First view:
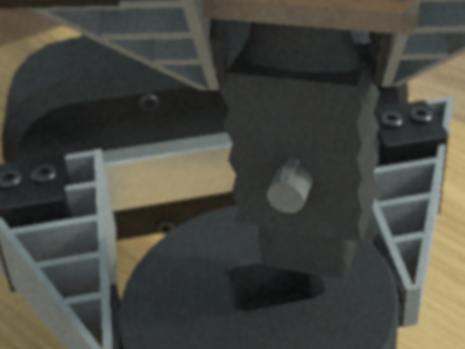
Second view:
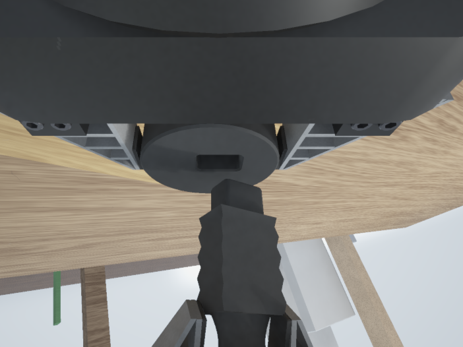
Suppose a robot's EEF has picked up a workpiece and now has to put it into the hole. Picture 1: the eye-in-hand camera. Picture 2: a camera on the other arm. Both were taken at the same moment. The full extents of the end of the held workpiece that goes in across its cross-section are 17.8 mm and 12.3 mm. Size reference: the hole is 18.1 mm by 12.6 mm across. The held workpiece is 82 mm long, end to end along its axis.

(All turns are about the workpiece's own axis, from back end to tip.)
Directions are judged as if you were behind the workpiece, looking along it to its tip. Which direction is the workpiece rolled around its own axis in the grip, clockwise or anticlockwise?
Clockwise
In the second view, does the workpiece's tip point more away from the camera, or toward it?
Away
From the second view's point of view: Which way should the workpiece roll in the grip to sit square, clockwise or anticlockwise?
Anticlockwise
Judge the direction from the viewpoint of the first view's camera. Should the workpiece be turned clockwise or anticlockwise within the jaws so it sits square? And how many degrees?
17° anticlockwise
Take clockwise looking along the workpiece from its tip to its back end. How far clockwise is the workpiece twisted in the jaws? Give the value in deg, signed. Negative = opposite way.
-17
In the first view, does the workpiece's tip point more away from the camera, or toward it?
Away
